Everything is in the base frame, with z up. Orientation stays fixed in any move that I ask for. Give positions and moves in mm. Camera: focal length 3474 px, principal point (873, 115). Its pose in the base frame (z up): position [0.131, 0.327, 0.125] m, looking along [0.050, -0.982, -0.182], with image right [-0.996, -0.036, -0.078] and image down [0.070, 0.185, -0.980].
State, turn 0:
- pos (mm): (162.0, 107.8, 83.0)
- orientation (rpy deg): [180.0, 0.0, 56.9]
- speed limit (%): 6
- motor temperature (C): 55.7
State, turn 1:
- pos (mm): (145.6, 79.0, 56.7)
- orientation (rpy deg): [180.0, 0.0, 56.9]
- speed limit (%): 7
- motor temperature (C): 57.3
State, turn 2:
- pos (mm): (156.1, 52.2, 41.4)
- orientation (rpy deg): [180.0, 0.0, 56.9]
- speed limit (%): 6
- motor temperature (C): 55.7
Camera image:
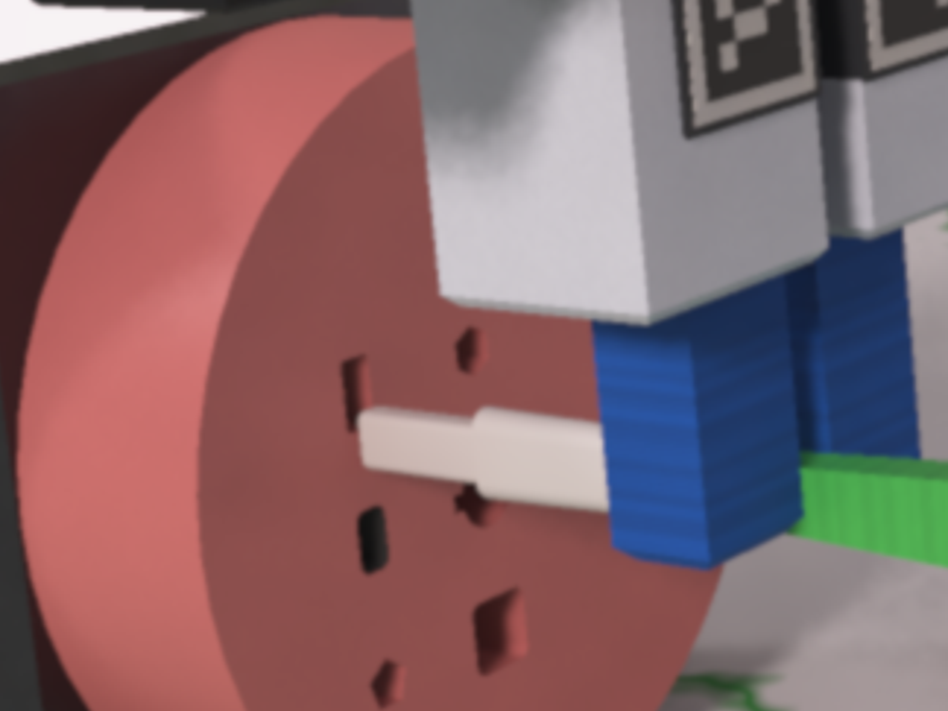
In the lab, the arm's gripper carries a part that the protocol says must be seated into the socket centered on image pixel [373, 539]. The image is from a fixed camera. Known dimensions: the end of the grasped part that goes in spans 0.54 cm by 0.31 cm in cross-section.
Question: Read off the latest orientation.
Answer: [180.0, 0.0, 56.9]
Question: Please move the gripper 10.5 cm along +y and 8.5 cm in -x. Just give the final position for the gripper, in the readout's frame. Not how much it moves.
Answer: (71.1, 157.2, 41.4)
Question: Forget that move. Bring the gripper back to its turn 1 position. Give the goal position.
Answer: (145.6, 79.0, 56.7)
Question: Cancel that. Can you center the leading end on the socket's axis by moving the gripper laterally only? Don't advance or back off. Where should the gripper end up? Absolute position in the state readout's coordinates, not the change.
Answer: (156.5, 52.8, 31.9)
